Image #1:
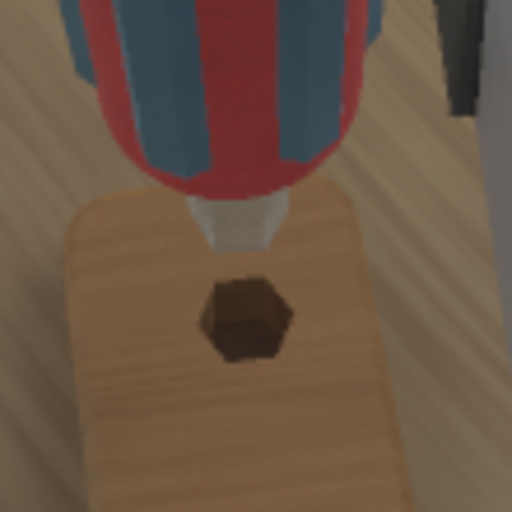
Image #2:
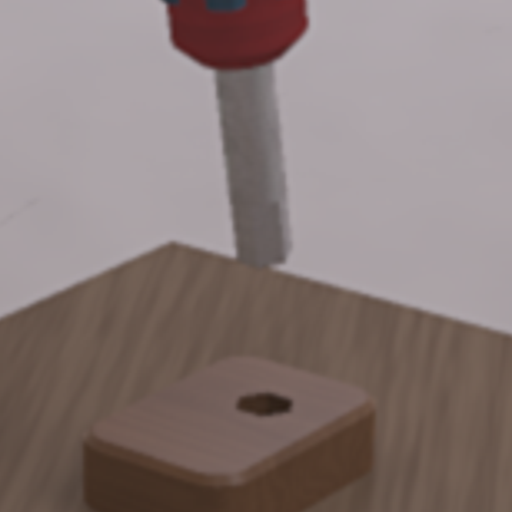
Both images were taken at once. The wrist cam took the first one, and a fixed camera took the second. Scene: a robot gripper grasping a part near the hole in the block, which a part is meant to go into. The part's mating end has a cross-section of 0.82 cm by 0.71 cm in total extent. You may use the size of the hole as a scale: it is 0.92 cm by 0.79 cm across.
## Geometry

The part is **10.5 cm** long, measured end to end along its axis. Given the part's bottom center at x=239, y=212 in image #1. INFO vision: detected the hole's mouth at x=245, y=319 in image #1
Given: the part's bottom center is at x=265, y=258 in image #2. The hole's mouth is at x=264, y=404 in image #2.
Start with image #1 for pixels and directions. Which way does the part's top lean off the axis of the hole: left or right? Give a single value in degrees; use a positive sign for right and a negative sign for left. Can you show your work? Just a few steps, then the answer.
Bottom at x=239, y=212
30 mm back along its center line: x=230, y=91
If it were straight, that would be at x=244, y=36
The difference has a component of 11.9 px left
At about 13.71 px/mm, that's 11.9 / 13.71 = 0.9 mm
Its top leans asin(0.9 / 30) = 2° that way, so its bottom points right
Answer: -2

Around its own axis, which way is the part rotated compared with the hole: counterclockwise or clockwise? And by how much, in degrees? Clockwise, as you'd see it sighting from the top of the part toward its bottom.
Clockwise, 8°

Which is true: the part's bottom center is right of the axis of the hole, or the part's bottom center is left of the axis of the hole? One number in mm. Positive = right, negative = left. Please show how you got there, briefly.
Bottom at x=239, y=212, hole at x=245, y=319
Gap along the axis ≈ 22.5 mm
Pushed straight in, it lands at x=236, y=317
Its miss has a component of 9.7 px left
Scale that way ≈ 10.84 px/mm
Offset = 9.7 / 10.84 = 0.9 mm
Answer: -0.9

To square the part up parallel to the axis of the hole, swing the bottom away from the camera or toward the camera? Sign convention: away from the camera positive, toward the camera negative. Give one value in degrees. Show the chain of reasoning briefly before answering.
If it were straight, the part would be seen about 25° from end-on
It's seen about 17° from end-on
Its top leans 25 - 17 = 8° toward the camera, so its bottom points away from the camera
Answer: -8
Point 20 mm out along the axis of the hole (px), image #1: x=249, y=226
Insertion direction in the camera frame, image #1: [0.00, 0.59, 0.81]
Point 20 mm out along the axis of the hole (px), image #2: x=268, y=276
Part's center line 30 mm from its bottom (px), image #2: x=242, y=61
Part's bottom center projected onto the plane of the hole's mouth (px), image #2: x=261, y=402
